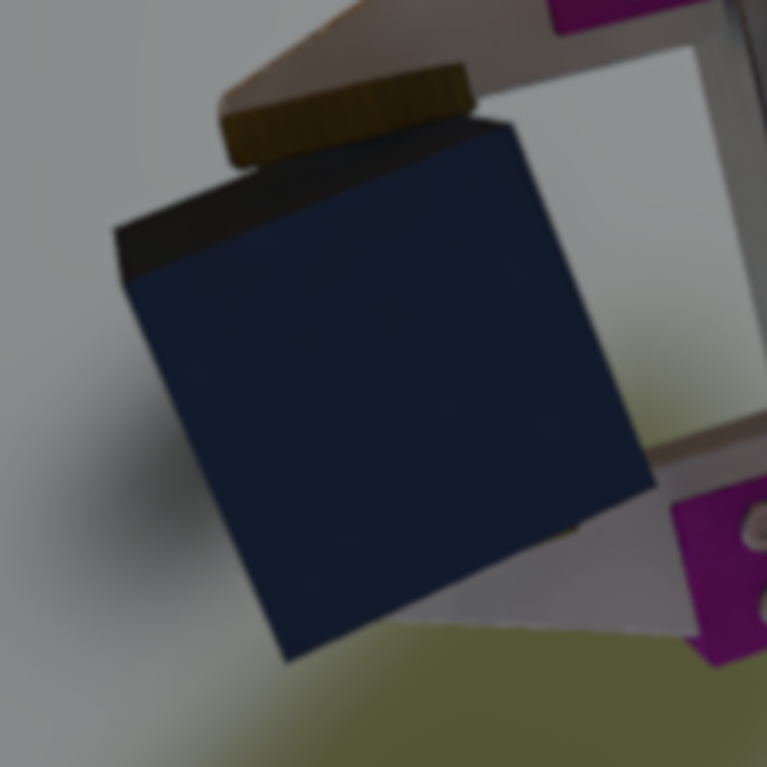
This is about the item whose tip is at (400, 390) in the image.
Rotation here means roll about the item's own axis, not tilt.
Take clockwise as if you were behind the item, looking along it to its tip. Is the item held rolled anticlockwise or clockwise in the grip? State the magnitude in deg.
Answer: 8° clockwise

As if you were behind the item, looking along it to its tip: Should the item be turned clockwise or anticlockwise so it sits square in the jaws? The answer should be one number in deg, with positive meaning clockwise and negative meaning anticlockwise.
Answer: -8

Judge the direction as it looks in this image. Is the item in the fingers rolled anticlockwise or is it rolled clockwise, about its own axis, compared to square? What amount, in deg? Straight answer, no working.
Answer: 8° anticlockwise
